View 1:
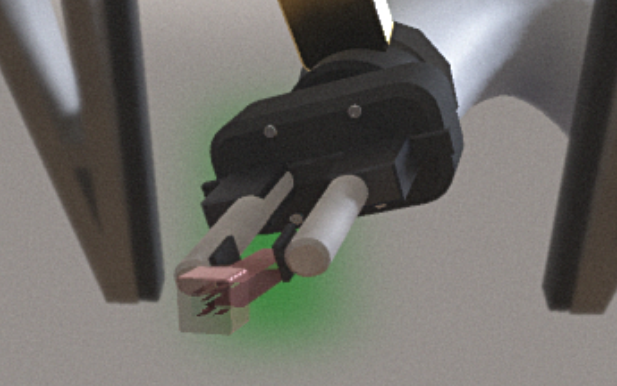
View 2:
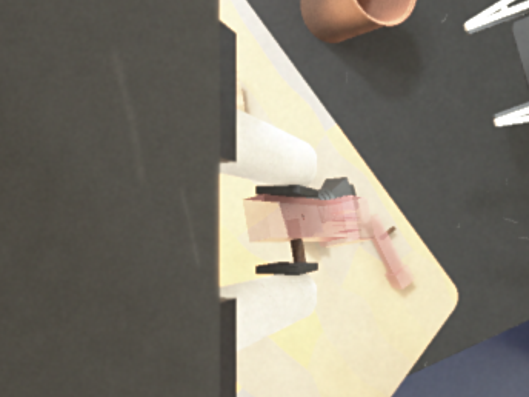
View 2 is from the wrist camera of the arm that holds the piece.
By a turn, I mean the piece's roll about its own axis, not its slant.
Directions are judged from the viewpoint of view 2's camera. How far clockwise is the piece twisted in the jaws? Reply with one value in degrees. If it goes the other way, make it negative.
-12
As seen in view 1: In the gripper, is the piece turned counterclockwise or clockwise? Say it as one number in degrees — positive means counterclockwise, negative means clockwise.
-12
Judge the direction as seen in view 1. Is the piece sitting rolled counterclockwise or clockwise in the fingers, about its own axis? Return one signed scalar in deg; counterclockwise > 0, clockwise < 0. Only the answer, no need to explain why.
-12
